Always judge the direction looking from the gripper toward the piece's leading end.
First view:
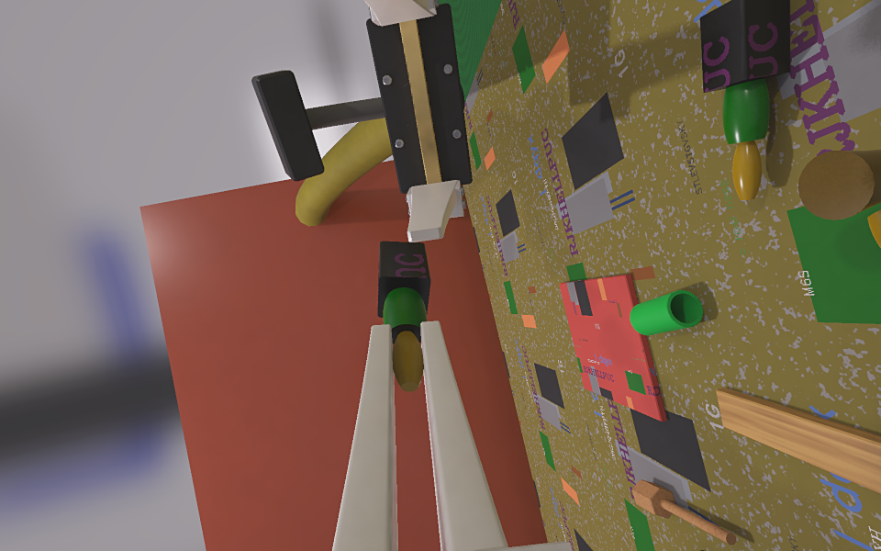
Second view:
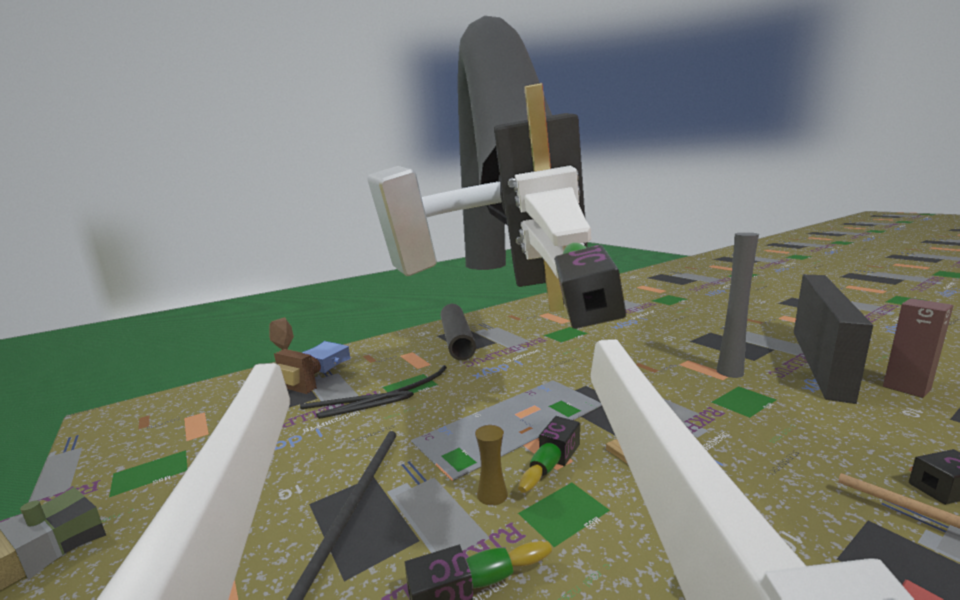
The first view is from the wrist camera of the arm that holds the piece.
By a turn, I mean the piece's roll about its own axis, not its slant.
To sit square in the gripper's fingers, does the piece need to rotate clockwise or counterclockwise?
Counterclockwise
